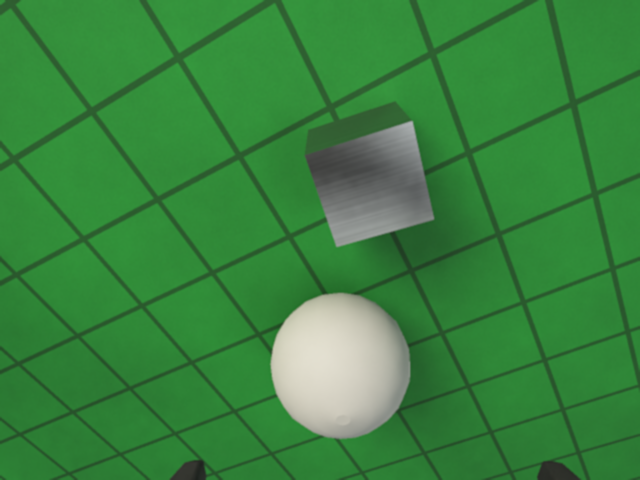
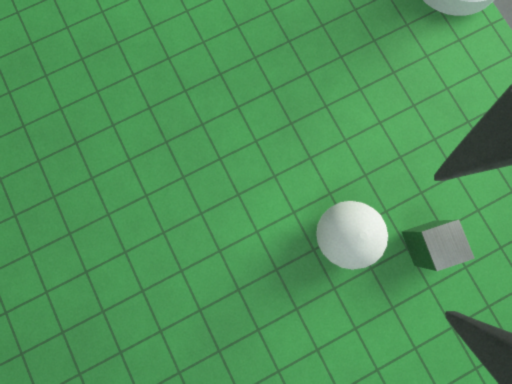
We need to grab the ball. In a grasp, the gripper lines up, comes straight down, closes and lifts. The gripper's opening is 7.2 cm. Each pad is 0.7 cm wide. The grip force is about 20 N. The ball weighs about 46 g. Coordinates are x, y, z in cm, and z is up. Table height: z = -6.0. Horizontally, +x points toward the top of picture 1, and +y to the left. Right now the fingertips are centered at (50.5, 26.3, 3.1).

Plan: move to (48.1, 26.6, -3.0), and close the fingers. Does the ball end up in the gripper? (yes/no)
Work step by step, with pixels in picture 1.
Open fingertips: (248, 355) and (443, 355)
Their height above the table: 3.0 cm
Way in: clear.
The fingers overlap it by 2.2 cm from their tips.
Width at the pads: 5.0 cm
Once gripped, the pads press on it about 15° from head-on.
Weight: about 46 g
Center of mass: (340, 362), 0.7 cm horizontally from the middle of where it's gripped
The pads can hold that.
Answer: yes

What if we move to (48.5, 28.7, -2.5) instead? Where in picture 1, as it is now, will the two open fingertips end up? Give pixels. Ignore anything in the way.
(185, 356) and (388, 356)

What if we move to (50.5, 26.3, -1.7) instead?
(242, 326) and (471, 326)
